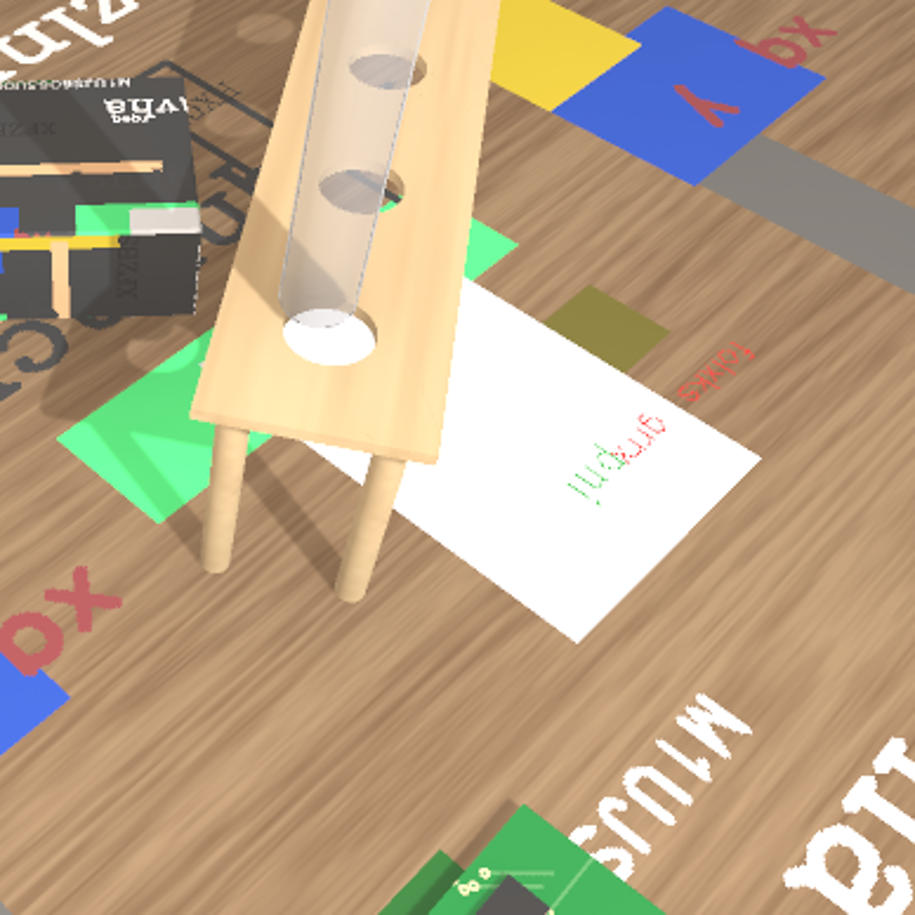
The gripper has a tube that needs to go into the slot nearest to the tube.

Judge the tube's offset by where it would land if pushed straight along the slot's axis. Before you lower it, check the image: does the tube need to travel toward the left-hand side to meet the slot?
No

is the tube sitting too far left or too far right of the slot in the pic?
too far left

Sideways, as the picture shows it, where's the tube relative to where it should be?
Too far left

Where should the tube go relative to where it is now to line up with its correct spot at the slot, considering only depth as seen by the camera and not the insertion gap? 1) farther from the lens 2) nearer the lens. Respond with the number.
2
